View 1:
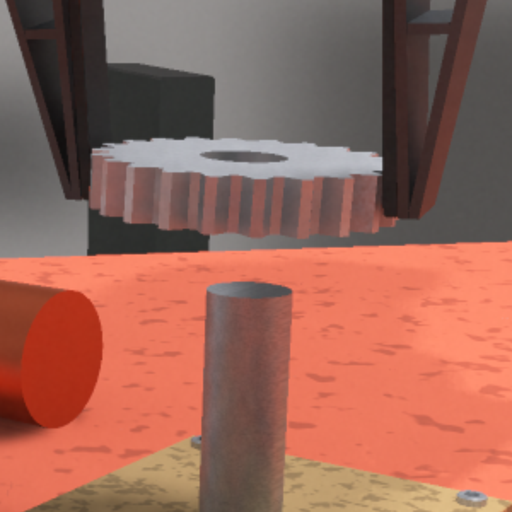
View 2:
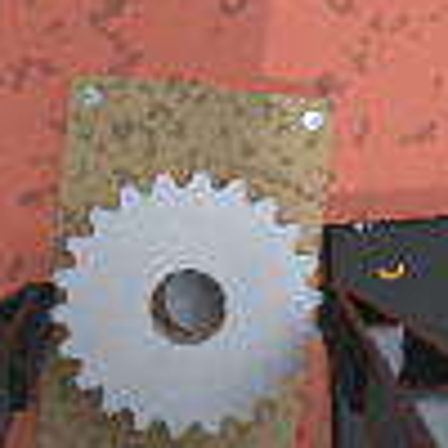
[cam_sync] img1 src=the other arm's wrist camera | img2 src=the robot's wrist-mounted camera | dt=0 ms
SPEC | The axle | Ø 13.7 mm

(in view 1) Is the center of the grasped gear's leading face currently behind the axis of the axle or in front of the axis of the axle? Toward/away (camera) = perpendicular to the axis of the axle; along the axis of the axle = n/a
Behind
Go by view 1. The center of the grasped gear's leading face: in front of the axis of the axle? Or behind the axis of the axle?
Behind
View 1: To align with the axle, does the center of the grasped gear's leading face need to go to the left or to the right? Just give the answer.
Right
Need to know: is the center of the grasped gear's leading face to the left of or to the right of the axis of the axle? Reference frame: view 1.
Left
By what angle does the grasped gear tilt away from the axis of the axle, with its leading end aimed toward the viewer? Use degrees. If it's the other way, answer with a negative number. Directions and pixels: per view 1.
-1
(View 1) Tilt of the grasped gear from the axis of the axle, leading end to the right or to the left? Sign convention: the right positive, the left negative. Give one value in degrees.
-2
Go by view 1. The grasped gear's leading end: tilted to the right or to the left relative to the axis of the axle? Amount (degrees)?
2° left
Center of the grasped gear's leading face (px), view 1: (239, 209)
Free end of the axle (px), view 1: (249, 289)
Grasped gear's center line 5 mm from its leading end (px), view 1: (242, 179)
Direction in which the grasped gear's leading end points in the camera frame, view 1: [-0.01, 0.97, 0.25]
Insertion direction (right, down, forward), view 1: [0.02, 0.98, 0.22]
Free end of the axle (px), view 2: (199, 298)
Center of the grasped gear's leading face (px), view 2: (185, 298)
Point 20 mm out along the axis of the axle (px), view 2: (203, 317)
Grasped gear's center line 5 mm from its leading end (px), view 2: (187, 303)
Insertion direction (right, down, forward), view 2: [-0.01, -0.01, 1.00]
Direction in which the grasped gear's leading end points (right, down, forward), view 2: [-0.06, -0.02, 1.00]
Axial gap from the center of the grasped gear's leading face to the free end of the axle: 13 mm
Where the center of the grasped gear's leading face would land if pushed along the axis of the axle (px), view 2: (184, 288)
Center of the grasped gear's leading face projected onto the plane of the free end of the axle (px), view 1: (236, 285)
